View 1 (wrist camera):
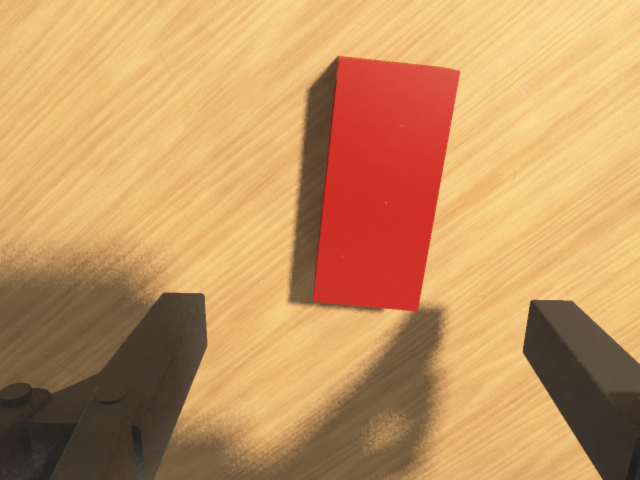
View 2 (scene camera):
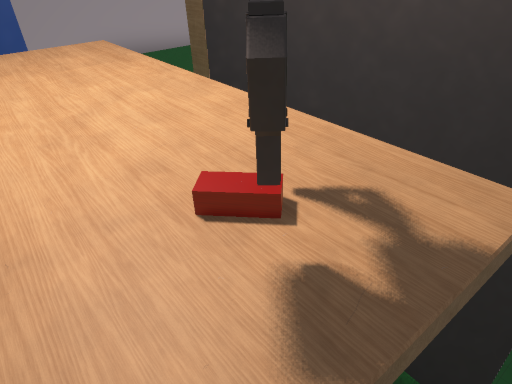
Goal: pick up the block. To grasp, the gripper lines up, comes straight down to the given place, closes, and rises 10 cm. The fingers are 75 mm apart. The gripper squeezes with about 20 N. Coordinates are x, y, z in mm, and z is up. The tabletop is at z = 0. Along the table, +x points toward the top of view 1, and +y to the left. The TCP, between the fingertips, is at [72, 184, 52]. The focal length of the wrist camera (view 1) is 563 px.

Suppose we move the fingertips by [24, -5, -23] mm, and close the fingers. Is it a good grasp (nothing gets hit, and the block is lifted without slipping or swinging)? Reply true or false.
false

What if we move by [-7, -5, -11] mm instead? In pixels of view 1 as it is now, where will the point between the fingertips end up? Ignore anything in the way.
[380, 328]

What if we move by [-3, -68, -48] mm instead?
[573, 261]

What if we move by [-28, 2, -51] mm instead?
[347, 325]

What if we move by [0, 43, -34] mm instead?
[209, 268]
